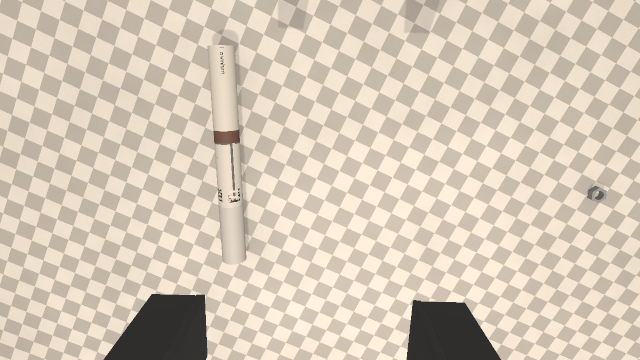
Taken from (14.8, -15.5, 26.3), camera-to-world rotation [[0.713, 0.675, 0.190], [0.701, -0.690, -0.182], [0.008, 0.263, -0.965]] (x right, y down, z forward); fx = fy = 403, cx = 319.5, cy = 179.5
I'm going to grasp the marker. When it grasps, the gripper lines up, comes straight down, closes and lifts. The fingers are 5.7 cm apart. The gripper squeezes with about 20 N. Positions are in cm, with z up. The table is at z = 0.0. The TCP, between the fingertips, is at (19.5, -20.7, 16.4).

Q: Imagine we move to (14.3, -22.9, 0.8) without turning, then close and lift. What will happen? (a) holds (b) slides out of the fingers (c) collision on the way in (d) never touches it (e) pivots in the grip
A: a
